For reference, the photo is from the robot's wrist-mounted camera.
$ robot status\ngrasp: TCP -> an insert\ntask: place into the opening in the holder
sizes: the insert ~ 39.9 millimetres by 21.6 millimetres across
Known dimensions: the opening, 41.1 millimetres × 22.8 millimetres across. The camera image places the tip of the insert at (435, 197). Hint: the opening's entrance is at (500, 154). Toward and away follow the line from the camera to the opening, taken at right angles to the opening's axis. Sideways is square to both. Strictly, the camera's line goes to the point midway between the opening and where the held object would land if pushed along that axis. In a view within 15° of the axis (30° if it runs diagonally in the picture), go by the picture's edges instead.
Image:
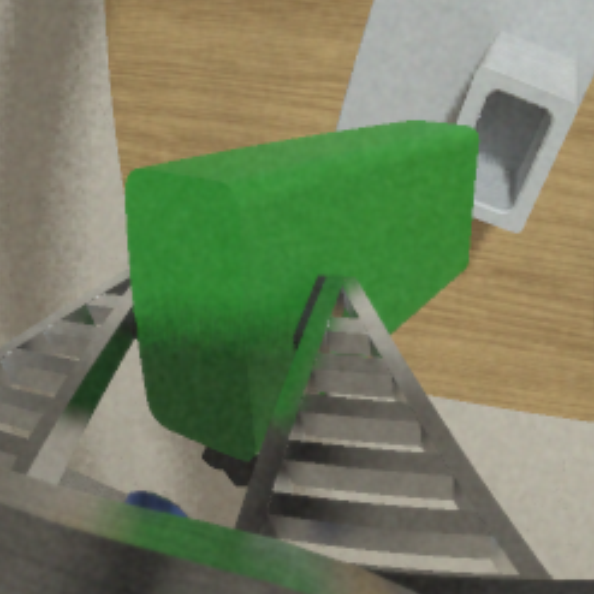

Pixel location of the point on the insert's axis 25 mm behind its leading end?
(395, 216)

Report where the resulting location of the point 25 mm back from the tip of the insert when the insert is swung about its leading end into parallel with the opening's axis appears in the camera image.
(413, 247)

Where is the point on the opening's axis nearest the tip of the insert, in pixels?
(480, 225)

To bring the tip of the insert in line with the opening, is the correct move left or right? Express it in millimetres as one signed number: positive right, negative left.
14

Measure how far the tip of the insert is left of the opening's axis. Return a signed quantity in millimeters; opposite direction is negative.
14

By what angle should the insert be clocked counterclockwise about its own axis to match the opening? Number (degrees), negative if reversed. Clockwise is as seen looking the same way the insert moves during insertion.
-18

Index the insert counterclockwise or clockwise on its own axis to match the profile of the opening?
Clockwise

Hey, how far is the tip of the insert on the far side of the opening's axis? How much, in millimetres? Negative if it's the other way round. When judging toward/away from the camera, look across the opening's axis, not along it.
-4

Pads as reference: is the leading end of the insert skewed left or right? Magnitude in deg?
15 degrees right

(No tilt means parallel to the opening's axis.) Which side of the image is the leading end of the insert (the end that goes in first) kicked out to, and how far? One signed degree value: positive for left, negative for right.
-15°

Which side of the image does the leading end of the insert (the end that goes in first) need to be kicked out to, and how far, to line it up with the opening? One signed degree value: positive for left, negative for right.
15°

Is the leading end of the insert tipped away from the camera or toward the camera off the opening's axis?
Away
